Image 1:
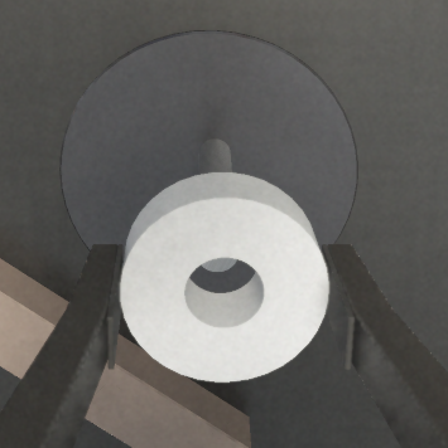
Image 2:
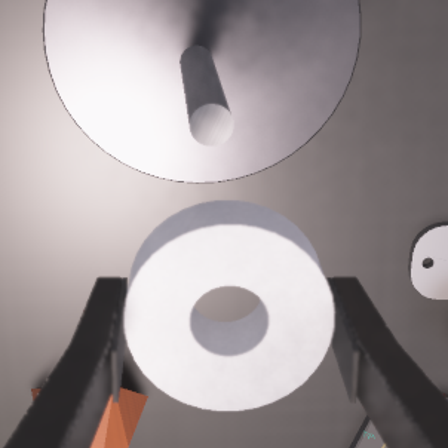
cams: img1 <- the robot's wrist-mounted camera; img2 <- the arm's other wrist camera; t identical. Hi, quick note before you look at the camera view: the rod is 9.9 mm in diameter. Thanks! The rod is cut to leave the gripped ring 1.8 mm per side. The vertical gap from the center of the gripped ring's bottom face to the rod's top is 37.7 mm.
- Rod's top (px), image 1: [217, 253]
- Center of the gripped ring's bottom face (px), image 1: [221, 260]
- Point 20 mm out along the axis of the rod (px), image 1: [218, 300]
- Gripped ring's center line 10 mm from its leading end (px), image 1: [224, 290]
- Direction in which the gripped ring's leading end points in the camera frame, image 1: [0.00, -0.27, 0.96]
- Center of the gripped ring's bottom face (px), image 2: [225, 289]
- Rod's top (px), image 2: [211, 125]
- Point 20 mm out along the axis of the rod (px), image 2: [218, 155]
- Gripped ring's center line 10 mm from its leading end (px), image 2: [228, 318]
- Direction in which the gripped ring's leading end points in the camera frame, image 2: [0.00, -0.27, 0.96]
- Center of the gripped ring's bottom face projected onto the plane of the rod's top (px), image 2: [210, 206]
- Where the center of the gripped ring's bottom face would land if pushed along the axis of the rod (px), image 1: [218, 177]
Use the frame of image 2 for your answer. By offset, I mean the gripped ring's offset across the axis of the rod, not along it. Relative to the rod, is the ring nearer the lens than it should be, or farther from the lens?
Farther
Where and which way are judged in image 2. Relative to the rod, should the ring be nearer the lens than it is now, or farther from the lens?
Nearer
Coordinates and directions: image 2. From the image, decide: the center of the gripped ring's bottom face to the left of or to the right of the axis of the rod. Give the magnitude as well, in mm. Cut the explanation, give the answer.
Left, 3.8 mm
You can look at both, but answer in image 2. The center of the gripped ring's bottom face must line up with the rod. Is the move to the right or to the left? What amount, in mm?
Right, 3.8 mm
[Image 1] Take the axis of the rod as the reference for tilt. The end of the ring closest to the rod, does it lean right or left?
It leans left.
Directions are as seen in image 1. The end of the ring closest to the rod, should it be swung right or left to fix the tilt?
It should be swung right.
